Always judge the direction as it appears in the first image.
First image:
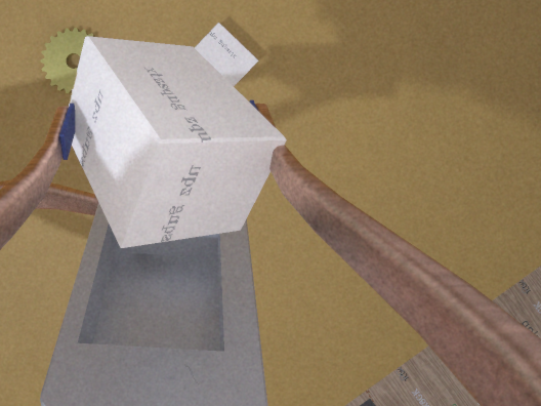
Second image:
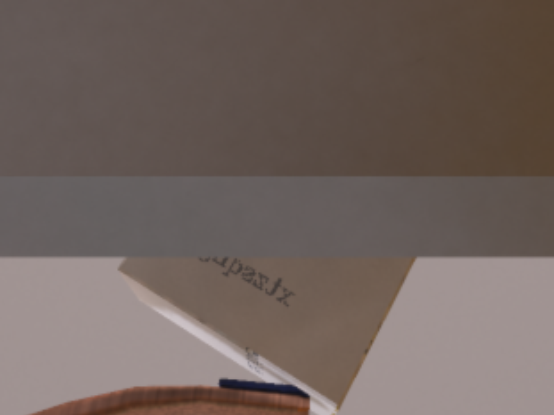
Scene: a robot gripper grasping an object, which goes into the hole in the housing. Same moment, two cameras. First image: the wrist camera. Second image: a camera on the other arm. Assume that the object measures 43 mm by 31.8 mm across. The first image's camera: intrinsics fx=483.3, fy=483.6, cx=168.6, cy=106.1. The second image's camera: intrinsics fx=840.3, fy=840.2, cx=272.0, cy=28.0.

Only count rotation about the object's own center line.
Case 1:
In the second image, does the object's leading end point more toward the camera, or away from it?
toward
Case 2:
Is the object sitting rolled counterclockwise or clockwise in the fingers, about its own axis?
counterclockwise
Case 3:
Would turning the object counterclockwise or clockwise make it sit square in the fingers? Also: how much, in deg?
clockwise, 26°
